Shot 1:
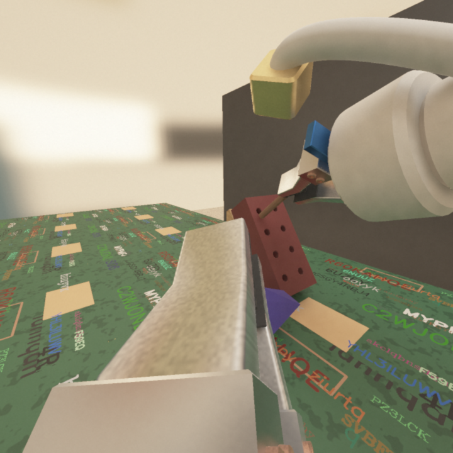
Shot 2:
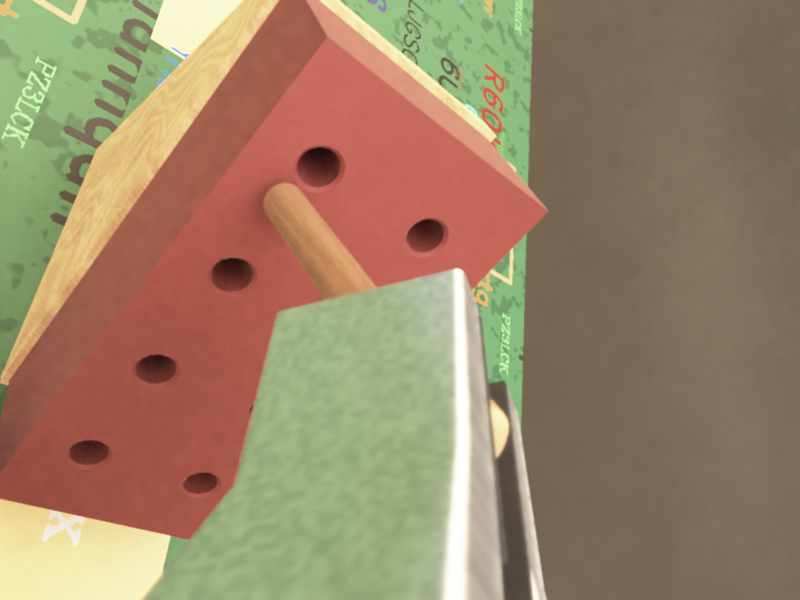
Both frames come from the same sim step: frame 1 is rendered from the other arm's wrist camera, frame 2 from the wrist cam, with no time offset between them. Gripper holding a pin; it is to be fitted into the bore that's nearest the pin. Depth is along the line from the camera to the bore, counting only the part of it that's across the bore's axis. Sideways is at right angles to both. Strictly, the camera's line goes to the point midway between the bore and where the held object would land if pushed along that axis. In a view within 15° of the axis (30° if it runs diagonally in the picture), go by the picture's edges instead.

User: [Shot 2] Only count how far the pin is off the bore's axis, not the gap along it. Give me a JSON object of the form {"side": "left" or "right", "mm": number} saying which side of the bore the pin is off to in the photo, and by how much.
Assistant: {"side": "left", "mm": 7.3}

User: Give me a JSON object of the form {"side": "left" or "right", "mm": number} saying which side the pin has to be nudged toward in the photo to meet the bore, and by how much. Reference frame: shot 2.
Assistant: {"side": "right", "mm": 7.3}

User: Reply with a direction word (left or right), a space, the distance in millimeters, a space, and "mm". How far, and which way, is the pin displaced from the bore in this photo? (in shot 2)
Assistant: left 7.3 mm

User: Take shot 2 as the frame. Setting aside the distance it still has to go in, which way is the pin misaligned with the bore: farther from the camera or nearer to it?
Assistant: Farther

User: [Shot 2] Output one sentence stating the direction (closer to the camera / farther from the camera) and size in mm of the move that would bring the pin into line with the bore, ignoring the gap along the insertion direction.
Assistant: Move it 2.1 mm closer to the camera.

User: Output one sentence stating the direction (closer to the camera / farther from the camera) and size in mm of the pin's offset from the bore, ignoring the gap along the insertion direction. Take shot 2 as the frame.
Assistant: The pin is 2.1 mm farther from the camera.

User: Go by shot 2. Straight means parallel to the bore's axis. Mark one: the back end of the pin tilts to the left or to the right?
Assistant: right

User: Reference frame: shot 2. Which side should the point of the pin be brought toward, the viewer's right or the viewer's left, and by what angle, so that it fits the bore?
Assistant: The viewer's right, 11°
